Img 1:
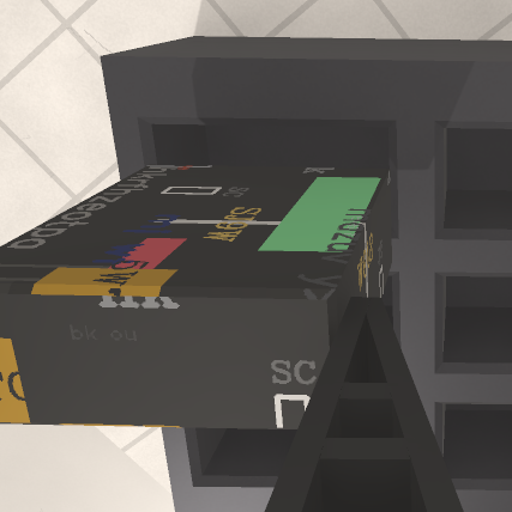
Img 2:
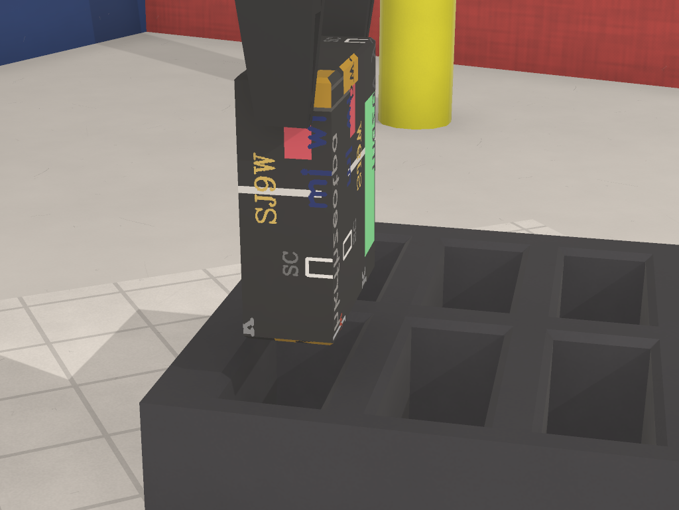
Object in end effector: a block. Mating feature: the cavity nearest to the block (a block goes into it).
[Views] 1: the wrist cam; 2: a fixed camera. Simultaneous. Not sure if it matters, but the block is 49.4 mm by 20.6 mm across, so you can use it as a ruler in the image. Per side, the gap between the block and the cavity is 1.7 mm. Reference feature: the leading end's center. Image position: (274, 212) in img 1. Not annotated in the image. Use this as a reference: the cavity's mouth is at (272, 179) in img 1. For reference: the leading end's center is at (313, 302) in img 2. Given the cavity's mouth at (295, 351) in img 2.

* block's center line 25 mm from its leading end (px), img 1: (235, 257)
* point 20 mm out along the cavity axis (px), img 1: (244, 208)
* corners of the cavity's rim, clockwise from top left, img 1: (147, 125), (387, 129), (389, 230), (162, 227)
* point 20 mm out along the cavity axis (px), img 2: (295, 274)
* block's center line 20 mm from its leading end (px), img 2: (312, 223)
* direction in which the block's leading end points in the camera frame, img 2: [0.01, 0.94, 0.34]
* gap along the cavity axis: 1.20 cm
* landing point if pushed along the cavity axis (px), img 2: (313, 347)
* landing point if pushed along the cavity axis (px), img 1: (288, 195)
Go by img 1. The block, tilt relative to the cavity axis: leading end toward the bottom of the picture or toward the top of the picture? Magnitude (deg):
down, 1°
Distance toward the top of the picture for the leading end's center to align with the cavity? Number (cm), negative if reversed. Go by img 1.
0.37
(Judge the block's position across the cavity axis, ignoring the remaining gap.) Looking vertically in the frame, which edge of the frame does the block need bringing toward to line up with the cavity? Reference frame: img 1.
The top edge
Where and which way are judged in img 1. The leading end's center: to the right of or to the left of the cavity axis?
right
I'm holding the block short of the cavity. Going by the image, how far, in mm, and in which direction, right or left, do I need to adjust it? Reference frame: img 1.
3.4 mm, left
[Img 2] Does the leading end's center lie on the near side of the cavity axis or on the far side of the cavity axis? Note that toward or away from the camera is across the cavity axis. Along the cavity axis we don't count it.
far side
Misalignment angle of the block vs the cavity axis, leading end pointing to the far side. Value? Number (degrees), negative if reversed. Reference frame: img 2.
0
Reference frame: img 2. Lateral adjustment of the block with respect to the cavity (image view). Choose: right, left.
Left
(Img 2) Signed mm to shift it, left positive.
4.4 mm
